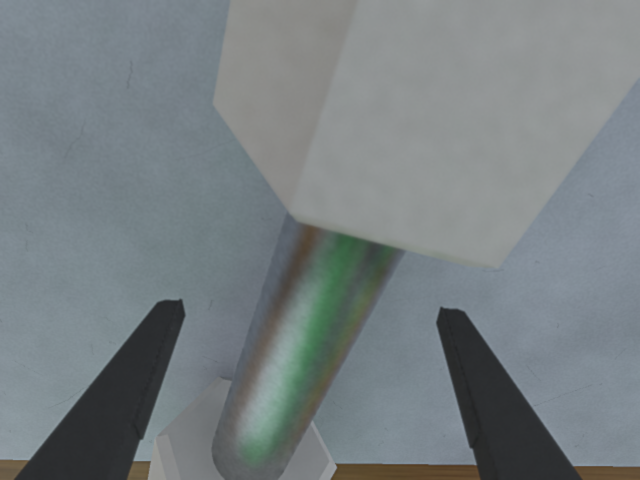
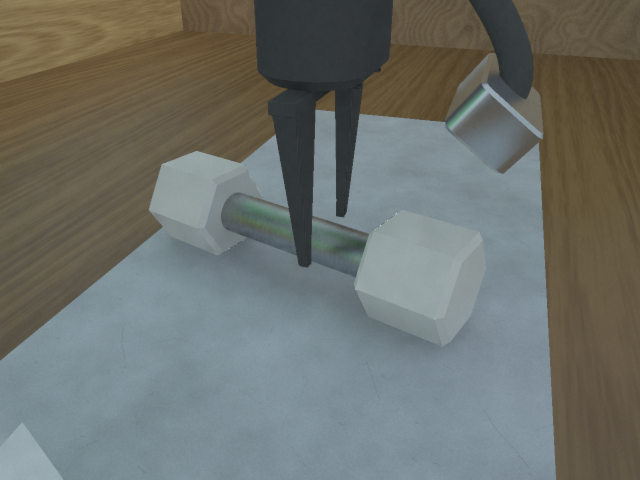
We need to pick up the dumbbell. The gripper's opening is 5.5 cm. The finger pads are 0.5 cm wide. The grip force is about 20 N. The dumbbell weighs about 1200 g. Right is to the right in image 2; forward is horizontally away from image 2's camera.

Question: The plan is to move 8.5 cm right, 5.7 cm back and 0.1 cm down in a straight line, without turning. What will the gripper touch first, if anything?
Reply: The dumbbell
